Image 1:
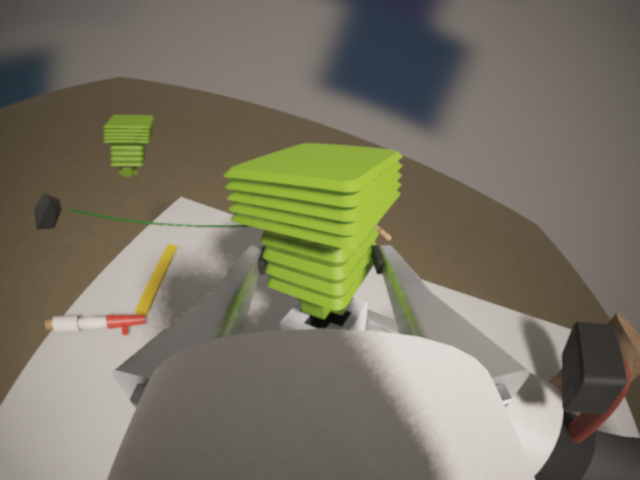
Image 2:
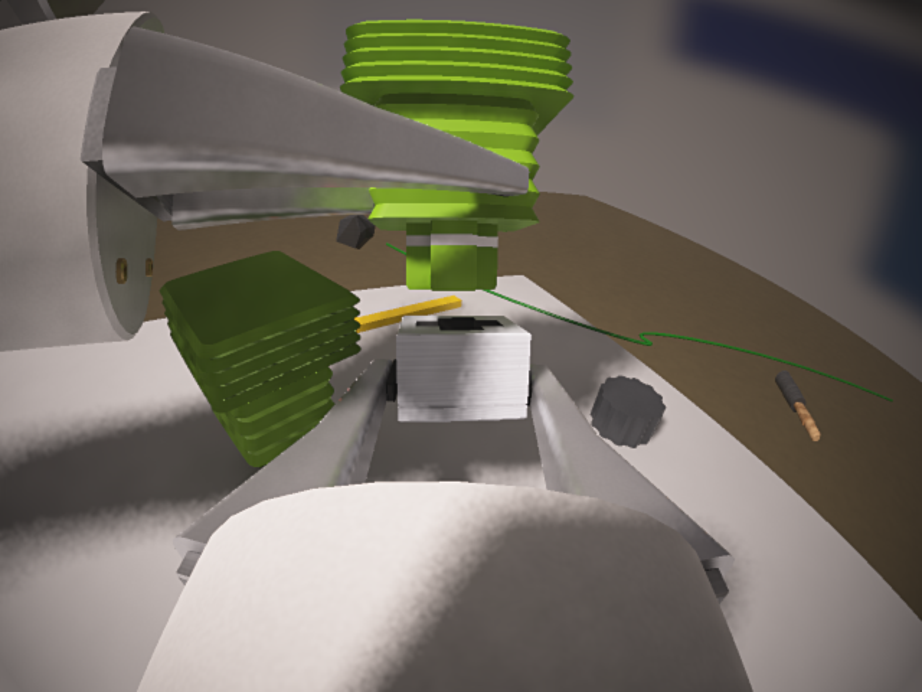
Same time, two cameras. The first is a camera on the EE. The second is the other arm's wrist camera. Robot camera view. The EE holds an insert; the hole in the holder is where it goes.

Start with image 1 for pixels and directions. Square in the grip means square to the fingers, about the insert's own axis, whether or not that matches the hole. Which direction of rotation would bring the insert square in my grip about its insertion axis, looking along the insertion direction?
Counterclockwise
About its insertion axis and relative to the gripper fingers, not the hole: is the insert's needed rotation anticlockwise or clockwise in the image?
anticlockwise
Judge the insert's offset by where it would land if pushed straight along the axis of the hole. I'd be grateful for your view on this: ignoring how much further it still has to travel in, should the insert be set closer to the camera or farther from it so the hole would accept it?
farther
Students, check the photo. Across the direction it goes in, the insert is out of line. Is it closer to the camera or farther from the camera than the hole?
Closer
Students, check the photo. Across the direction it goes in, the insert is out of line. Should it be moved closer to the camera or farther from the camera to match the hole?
Farther
